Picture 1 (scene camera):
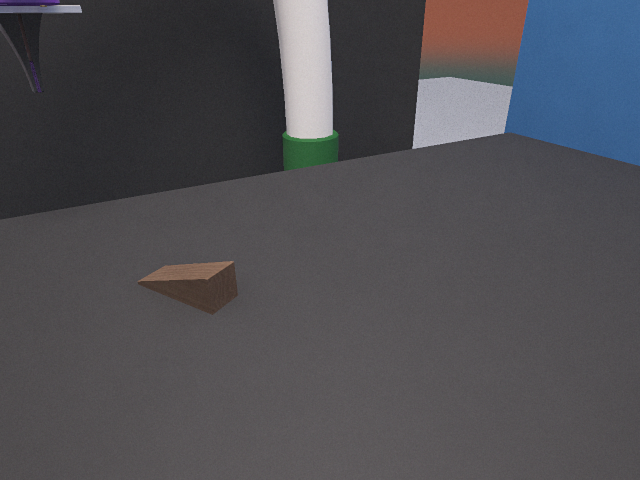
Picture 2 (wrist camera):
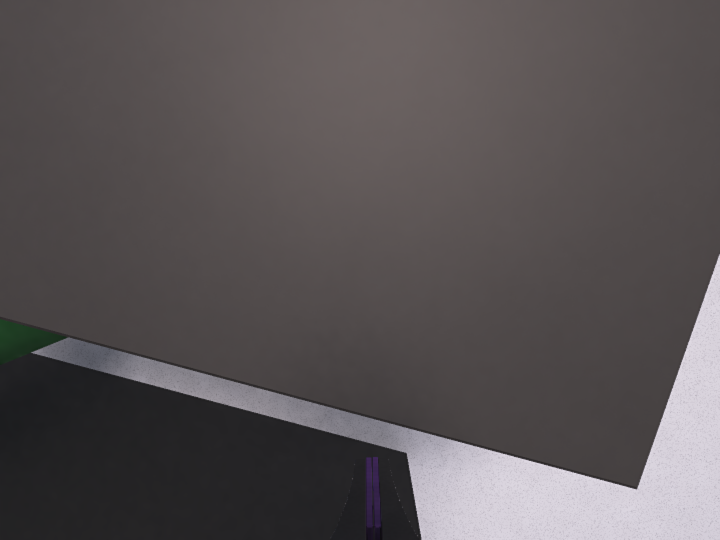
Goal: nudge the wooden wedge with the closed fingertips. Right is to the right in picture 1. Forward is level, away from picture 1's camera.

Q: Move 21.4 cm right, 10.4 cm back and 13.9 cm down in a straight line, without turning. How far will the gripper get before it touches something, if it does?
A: About 25.3 cm
